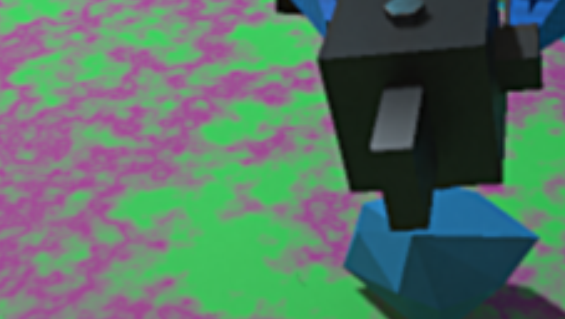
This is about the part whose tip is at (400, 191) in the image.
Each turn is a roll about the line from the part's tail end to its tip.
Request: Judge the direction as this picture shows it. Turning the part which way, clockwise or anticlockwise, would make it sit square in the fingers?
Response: Clockwise
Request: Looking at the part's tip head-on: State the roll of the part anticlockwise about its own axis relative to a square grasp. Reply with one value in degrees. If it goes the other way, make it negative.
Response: +10.3
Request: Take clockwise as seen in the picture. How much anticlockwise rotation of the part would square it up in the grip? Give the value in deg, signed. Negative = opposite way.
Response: -10.3
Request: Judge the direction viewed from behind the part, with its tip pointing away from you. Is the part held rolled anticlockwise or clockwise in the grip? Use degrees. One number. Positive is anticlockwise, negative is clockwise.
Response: -10.3
